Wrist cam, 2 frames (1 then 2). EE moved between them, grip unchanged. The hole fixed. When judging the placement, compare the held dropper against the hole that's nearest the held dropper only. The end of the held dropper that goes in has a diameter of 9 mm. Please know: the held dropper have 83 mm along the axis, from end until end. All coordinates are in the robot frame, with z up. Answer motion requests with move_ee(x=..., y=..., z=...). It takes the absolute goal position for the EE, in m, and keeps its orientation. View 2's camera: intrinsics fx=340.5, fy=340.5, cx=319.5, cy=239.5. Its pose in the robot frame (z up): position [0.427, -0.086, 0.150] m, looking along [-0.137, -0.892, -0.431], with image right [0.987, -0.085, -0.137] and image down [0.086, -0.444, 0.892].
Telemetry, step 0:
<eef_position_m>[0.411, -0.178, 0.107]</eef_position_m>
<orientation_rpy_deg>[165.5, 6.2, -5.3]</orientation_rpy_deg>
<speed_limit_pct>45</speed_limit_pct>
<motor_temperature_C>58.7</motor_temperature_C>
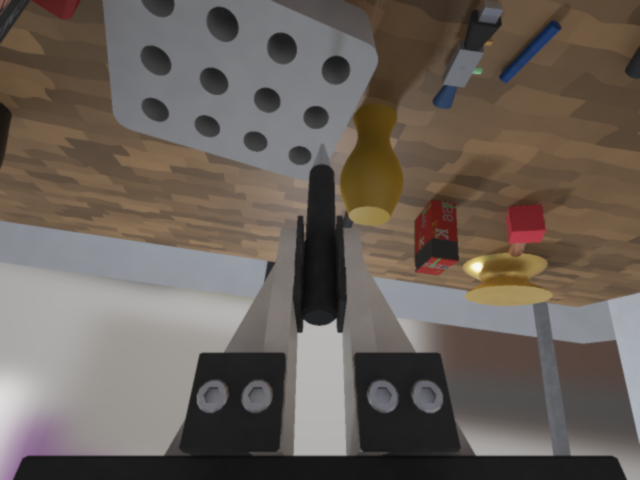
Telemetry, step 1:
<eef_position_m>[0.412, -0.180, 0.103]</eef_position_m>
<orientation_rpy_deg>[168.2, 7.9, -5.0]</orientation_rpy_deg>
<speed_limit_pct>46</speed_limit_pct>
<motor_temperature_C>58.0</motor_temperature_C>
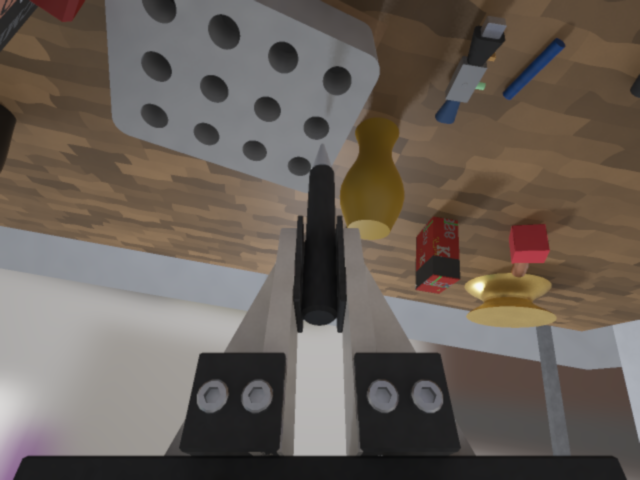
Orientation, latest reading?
[168.2, 7.9, -5.0]
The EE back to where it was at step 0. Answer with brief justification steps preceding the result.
Now at [0.412, -0.180, 0.103]
Move by [-0.001, 0.002, 0.004]
x: 0.412 - 0.001 = 0.411
y: -0.180 + 0.002 = -0.178
z: 0.103 + 0.004 = 0.107
Answer: move_ee(x=0.411, y=-0.178, z=0.107)
